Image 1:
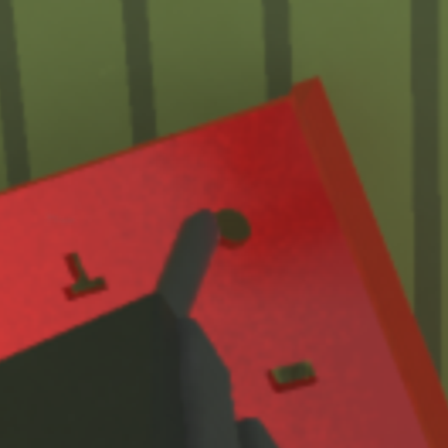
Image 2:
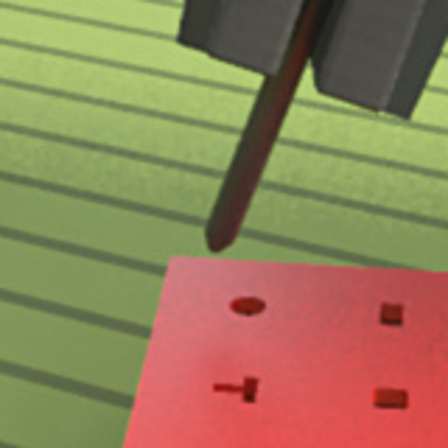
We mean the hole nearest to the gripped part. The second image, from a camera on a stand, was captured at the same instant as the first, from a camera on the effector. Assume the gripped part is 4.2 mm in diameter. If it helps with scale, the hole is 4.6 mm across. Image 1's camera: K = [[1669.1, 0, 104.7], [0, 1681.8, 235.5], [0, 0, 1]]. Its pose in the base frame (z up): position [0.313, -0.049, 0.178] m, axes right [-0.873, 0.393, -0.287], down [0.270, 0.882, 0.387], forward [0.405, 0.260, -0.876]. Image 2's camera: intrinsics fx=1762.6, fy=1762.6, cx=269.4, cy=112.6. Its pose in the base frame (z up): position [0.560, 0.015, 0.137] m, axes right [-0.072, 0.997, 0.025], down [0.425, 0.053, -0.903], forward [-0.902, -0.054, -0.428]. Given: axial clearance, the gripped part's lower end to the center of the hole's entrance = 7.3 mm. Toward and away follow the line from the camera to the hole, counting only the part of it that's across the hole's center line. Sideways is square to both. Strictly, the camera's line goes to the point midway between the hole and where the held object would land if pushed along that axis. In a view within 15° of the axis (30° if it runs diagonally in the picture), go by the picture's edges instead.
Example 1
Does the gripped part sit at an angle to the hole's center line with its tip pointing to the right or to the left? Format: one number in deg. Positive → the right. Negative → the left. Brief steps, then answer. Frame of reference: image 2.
Tip at [214, 248]
30 mm back along its center line: [289, 60]
If it were straight, that would be at [217, 23]
The difference has a component of 72.7 px to the right
At about 8.69 px/mm, that's 72.7 / 8.69 = 8.4 mm
Its tail end leans asin(8.4 / 30) = 16° that way, so its tip points to the left
=> -16
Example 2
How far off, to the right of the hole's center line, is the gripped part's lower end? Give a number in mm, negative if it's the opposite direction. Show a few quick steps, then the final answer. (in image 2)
Tip at [214, 248], hole at [247, 305]
Gap along the axis ≈ 7.3 mm
Pushed straight in, it lands at [213, 299]
Its miss has a component of 34.4 px to the left
Scale that way ≈ 8.0 px/mm
Offset = 34.4 / 8.0 = 4.3 mm
=> -4.3
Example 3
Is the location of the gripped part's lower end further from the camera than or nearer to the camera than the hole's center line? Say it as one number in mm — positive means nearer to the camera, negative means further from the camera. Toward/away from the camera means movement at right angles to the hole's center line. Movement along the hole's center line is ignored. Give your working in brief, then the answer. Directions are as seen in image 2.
Image 2: tip at [214, 248], hole at [247, 305]
Image 1: tip at [206, 214], hole at [229, 228]
Let g be the gap along the axis, d the offset away from image 2's camera, and s the offset to the right in image 2
s ≈ -4.3 mm
In image 2 it looks 7.0 mm out along the axis: 0.85 g + 0.52 d + 0.01 s = 7.0
In image 1 it looks -0.1 mm out along the axis: 0.44 g - 0.73 d + 0.52 s = -0.1
Solving: g = 7.4 mm, d = 1.5 mm
=> -1.5
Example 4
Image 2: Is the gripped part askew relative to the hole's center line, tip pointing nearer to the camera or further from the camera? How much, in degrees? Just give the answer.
further, 12°
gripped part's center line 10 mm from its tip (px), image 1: [178, 284]
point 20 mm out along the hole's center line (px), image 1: [182, 310]
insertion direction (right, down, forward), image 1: [0.29, -0.39, 0.88]
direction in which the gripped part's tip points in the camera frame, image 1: [0.31, -0.67, 0.67]
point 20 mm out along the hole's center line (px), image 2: [251, 163]
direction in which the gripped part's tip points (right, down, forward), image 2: [-0.30, 0.76, 0.58]
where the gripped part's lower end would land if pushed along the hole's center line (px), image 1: [223, 188]
